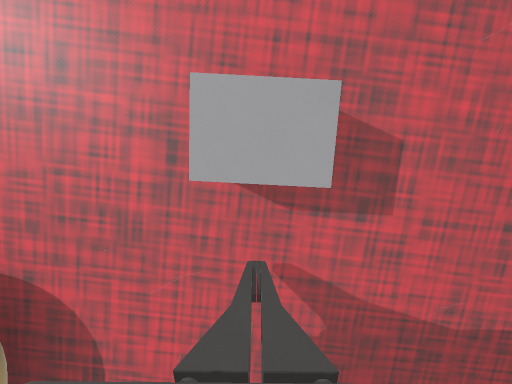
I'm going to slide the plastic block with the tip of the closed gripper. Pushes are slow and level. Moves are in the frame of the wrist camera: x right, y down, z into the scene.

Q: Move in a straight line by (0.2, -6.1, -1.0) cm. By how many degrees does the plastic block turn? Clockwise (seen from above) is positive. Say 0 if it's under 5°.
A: 0
